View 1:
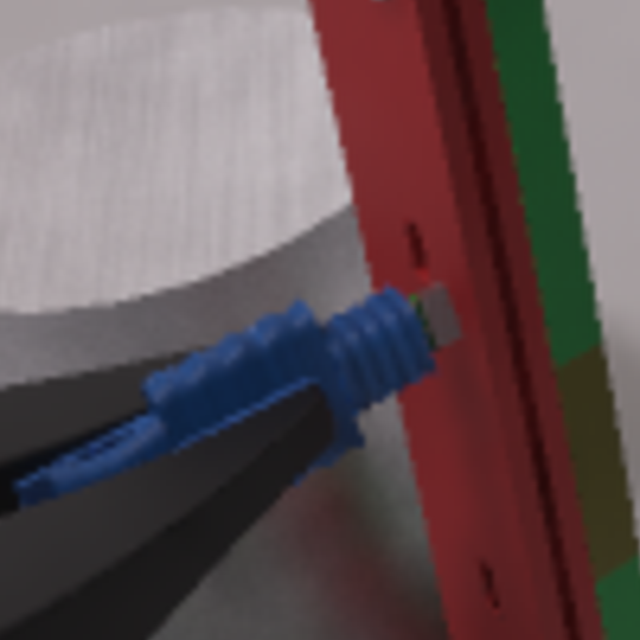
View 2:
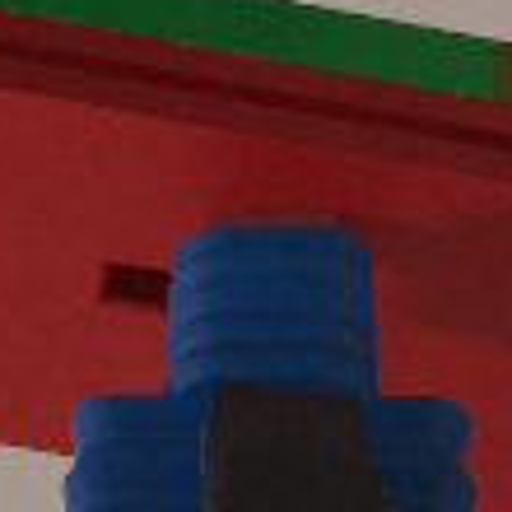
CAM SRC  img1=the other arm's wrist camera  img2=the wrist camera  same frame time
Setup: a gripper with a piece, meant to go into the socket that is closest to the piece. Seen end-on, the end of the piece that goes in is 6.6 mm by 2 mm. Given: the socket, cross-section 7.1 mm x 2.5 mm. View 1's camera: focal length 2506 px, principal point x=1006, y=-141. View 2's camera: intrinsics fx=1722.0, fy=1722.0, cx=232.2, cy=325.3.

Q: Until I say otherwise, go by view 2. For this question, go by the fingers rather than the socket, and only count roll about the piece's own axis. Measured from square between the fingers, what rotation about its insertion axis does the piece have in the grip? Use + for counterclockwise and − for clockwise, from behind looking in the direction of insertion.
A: 9.4°
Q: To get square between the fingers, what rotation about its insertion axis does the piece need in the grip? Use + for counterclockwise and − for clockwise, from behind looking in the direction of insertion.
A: -9.4°
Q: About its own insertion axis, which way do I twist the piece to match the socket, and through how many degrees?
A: Clockwise, through 9.4 degrees.
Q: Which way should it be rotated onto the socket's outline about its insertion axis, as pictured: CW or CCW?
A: CW
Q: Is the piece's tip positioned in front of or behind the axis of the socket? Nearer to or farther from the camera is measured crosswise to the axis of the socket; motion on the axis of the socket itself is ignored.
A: In front
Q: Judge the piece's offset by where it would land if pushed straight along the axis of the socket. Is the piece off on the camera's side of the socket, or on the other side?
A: the camera's side
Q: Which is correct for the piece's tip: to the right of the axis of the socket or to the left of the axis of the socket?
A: Right
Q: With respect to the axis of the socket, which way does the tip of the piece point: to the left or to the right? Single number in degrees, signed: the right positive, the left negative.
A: -4.7
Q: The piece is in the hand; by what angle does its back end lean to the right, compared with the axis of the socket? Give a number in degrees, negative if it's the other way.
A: 4.7
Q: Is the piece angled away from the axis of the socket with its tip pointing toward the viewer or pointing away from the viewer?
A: Toward
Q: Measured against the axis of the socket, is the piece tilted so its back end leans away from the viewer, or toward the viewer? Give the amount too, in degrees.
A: 7.0° away
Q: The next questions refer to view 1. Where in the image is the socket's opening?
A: x=417, y=250
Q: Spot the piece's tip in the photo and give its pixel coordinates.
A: x=451, y=308
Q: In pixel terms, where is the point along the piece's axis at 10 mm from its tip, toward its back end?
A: x=371, y=351
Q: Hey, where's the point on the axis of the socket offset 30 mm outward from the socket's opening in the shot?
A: x=176, y=376
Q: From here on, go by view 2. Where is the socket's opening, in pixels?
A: x=168, y=294
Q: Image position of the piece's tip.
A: x=272, y=225
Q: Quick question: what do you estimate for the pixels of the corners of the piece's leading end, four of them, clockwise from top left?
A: x=210, y=211, x=335, y=212, x=333, y=239, x=211, y=238
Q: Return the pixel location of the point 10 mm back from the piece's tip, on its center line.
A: x=270, y=362
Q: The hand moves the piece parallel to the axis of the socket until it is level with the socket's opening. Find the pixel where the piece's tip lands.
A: x=273, y=220
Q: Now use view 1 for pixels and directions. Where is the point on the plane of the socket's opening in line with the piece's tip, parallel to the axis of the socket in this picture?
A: x=454, y=306
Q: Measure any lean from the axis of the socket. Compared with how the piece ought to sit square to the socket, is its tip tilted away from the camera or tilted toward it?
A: Toward it
